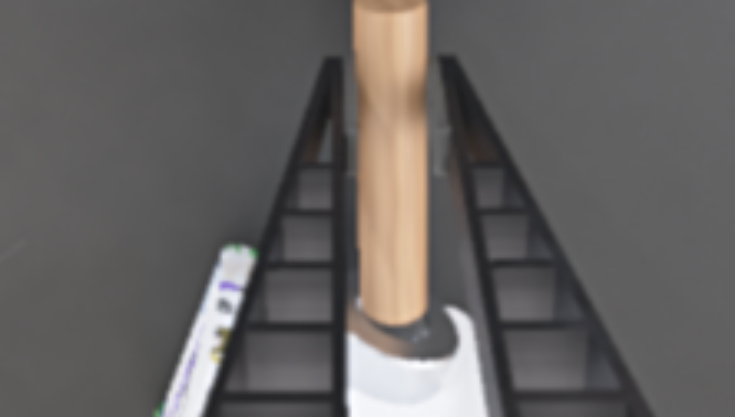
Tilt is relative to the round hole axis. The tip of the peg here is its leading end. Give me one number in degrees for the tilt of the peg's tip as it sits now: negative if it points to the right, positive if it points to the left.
-20°
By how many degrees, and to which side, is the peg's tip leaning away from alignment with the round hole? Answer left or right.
20 degrees, right
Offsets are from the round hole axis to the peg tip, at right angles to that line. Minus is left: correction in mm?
0.8 mm
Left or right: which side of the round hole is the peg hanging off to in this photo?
left
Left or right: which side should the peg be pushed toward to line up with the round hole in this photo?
right
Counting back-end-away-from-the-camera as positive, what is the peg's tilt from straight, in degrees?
-7 degrees
